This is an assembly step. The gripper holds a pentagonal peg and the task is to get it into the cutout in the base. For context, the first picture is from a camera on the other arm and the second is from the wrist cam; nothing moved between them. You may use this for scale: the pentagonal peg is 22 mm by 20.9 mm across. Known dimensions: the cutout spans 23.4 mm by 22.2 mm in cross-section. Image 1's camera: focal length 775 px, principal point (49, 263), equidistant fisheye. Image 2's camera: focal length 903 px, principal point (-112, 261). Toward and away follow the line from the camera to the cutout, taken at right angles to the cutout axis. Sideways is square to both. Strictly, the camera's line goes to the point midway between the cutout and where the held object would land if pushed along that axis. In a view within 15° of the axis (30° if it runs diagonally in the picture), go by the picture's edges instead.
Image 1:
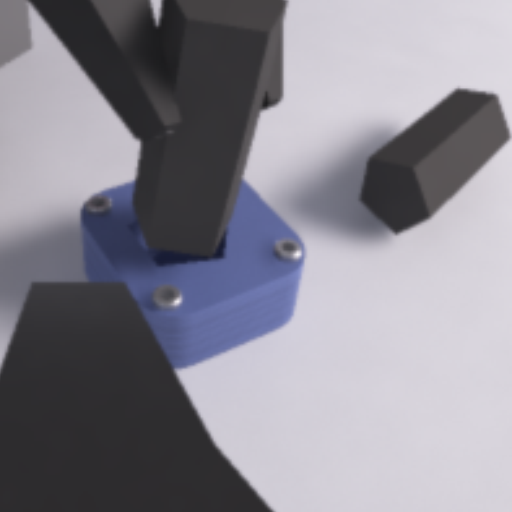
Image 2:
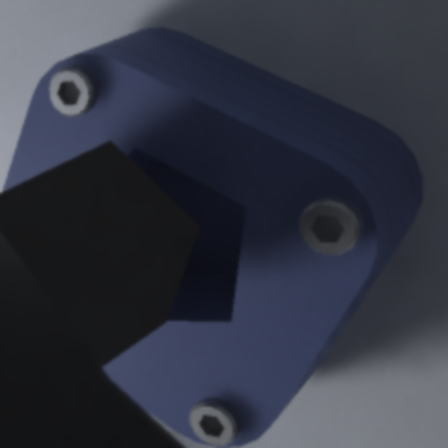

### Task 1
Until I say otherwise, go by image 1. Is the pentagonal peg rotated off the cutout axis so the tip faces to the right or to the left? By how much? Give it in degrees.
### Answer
Left, 8 degrees

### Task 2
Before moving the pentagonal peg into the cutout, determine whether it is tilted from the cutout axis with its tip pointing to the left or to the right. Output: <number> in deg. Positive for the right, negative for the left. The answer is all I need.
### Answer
-8

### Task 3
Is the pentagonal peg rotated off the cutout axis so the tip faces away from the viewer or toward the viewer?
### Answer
Away

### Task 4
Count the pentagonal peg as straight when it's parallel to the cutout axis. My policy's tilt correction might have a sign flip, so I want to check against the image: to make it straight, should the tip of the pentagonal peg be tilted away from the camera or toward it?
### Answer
The tip should be tilted toward the camera.

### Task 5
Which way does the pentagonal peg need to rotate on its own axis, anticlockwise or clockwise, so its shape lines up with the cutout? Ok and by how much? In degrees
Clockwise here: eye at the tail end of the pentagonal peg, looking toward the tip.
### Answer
Anticlockwise, 14 degrees

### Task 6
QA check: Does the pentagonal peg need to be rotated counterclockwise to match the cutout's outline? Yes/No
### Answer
Yes

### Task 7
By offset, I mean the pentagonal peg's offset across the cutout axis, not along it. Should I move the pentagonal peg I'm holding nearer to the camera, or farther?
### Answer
I should move it farther.

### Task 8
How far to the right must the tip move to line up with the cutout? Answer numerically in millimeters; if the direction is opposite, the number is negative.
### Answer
+0.2

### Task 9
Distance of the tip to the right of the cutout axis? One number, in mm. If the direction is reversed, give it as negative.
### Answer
-0.2
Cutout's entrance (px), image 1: (182, 231)
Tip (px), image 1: (181, 220)
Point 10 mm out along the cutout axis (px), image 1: (183, 196)
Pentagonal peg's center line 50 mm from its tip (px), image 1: (224, 12)
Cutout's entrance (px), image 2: (157, 245)
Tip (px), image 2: (114, 235)
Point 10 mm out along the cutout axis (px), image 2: (116, 275)
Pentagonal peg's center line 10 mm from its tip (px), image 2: (58, 267)
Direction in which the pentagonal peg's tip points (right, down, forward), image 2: [0.75, -0.37, 0.55]
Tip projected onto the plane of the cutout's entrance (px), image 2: (140, 217)
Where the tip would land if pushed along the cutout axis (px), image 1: (180, 243)
